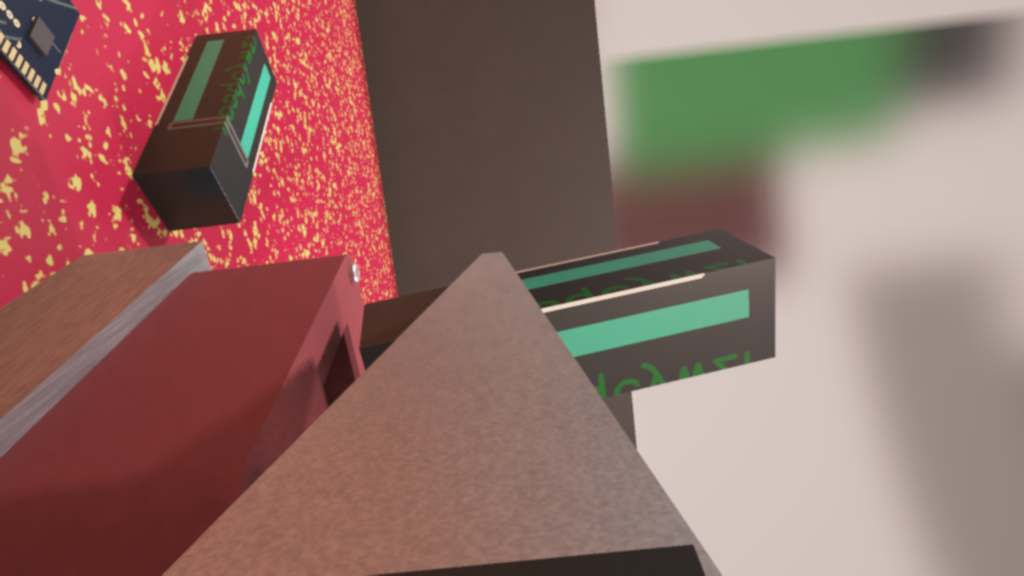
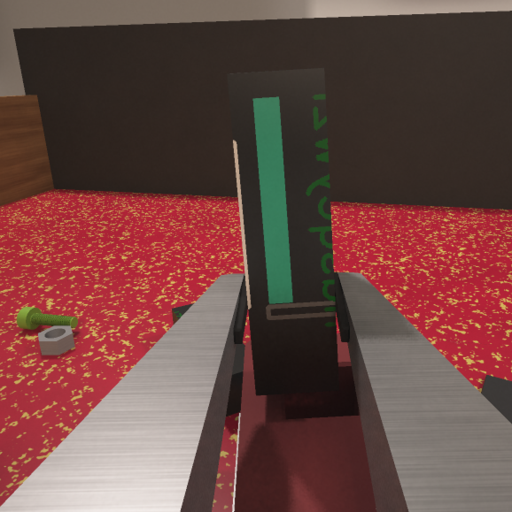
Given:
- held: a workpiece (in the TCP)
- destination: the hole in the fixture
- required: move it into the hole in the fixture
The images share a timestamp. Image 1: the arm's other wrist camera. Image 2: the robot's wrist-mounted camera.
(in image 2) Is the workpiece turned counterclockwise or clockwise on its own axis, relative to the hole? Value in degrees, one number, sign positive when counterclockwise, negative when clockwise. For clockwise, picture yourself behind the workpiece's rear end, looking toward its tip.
-3
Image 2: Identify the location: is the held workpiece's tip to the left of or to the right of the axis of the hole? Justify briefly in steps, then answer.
Tip at (297, 372), hole at (323, 387)
Gap along the axis ≈ 7.9 mm
Pushed straight in, it lands at (297, 394)
Its miss has a component of 26.5 px left
Scale that way ≈ 3.15 px/mm
Offset = 26.5 / 3.15 = 8.4 mm
So: Left
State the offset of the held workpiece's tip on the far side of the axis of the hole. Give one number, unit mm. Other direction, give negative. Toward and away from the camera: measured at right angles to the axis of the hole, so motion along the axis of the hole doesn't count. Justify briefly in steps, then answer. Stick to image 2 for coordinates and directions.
Image 2: tip at (297, 372), hole at (323, 387)
Image 1: tip at (375, 373), hole at (349, 403)
Let g be the gap along the axis, d the offset away from image 2's camera, and s the offset to the right in image 2
s ≈ -8.4 mm
In image 2 it looks 4.2 mm out along the axis: 0.81 g + 0.59 d + 0.02 s = 4.2
In image 1 it looks 5.9 mm out along the axis: 0.97 g + 0.22 d + 0.12 s = 5.9
Solving: g = 7.9 mm, d = -3.4 mm
So: -3.4
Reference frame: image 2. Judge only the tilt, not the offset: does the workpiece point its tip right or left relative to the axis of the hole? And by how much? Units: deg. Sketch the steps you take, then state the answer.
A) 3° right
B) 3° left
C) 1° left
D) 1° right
Tip at (297, 372)
50 mm back along its center line: (286, 213)
If it were straight, that would be at (295, 217)
The difference has a component of 9.9 px left
At about 3.57 px/mm, that's 9.9 / 3.57 = 2.8 mm
Its rear end leans asin(2.8 / 50) = 3° that way, so its tip points right
So: A
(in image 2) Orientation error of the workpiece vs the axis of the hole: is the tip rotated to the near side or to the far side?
Near side
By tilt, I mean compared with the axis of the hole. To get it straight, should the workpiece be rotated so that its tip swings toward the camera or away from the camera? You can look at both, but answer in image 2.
Away from the camera
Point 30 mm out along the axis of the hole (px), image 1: (480, 387)
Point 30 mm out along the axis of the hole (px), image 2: (324, 303)
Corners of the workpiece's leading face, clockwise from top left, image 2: (261, 357), (332, 353), (339, 390), (255, 395)
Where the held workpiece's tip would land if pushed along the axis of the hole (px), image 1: (339, 377)
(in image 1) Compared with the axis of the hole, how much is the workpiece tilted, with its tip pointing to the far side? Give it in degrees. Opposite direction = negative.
-4
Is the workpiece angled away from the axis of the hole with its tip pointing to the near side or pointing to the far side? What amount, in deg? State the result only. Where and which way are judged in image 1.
Near side, 4°
